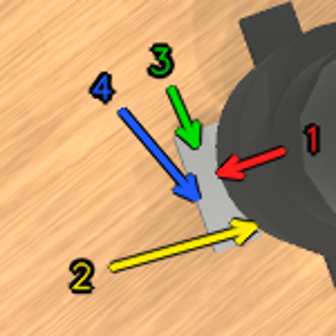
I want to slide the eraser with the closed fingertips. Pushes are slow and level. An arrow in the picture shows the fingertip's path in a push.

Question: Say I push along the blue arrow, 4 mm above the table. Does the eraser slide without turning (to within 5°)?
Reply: Yes
